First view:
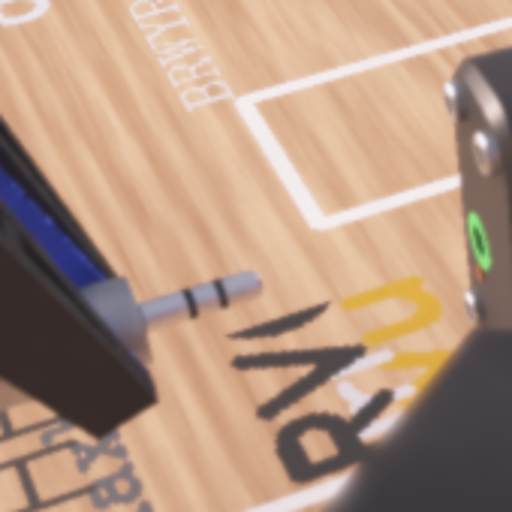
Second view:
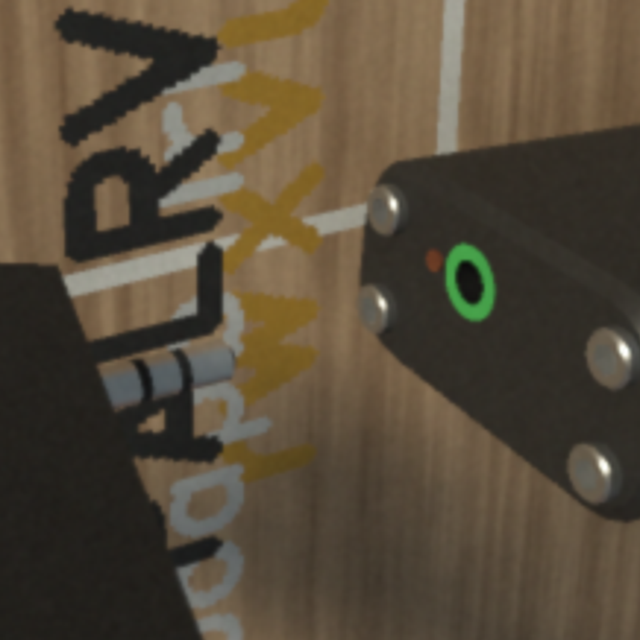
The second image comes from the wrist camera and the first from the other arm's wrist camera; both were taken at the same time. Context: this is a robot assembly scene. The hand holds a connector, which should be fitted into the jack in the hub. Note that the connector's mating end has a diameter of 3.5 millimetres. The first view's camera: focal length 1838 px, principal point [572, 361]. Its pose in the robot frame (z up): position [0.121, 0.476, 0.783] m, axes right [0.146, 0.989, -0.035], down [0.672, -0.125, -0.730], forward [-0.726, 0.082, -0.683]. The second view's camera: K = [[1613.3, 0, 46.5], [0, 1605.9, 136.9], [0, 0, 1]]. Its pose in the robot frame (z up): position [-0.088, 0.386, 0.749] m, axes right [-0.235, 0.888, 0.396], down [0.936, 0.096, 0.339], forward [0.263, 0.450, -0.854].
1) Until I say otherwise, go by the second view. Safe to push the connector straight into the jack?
No. Swing the connector's rear end 2 degrees up in the image, pivoting on its leading end. Shift the connector 2.4 mm up in the image and 2.5 mm away from the camera. Then guide it straight in.
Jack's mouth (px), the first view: [479, 241]
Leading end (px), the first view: [260, 281]
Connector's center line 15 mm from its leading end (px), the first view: [129, 322]
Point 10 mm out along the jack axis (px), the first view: [398, 263]
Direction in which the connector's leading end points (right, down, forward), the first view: [0.91, -0.31, 0.28]
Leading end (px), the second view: [228, 358]
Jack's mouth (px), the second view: [469, 282]
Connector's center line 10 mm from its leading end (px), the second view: [117, 385]
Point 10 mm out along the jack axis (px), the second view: [374, 300]
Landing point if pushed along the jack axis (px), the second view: [493, 305]
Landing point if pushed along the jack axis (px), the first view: [479, 221]
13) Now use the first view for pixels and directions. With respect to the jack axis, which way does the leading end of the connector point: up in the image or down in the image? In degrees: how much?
Up, 2 degrees
